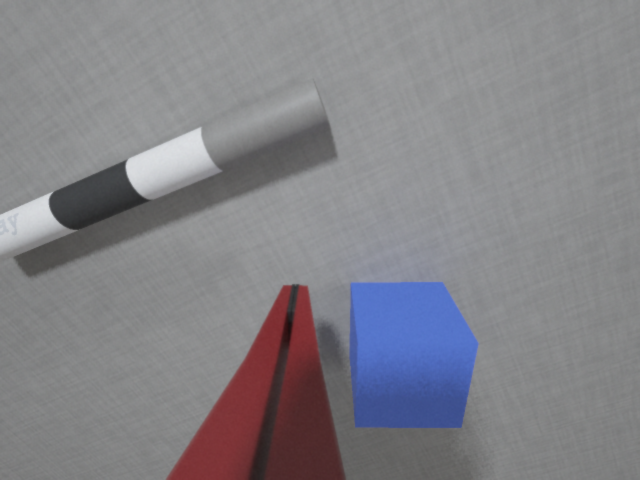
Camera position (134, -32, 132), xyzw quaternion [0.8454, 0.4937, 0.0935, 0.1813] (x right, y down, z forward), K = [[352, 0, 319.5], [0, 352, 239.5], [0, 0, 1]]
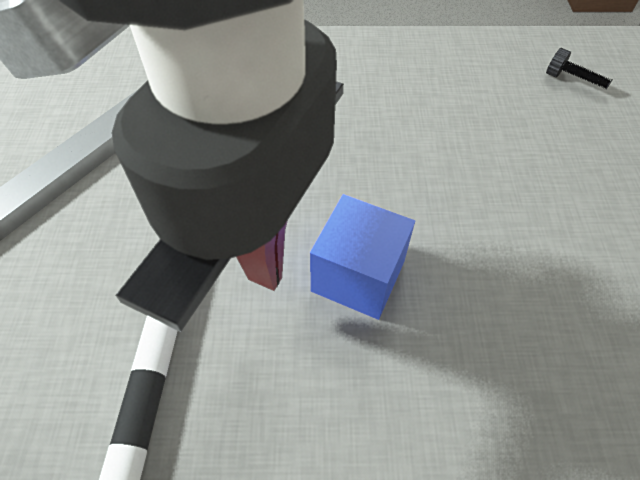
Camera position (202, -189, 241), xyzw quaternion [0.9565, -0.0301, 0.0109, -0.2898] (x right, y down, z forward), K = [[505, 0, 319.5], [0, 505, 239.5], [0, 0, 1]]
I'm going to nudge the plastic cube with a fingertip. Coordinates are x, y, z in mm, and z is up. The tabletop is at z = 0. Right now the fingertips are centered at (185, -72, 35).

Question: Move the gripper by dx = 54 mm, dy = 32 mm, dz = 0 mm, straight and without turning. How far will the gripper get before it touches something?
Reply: About 19 mm

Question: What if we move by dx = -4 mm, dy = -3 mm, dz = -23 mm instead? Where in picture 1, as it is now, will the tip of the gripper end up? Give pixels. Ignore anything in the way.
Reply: (289, 263)

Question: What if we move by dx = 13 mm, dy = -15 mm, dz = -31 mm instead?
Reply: (288, 297)
